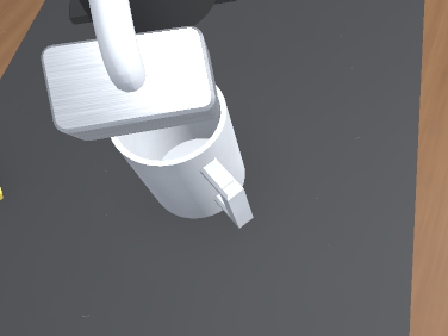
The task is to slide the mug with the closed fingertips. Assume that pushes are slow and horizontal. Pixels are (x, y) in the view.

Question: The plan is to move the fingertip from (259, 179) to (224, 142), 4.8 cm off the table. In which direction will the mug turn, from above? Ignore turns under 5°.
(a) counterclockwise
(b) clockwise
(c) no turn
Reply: a
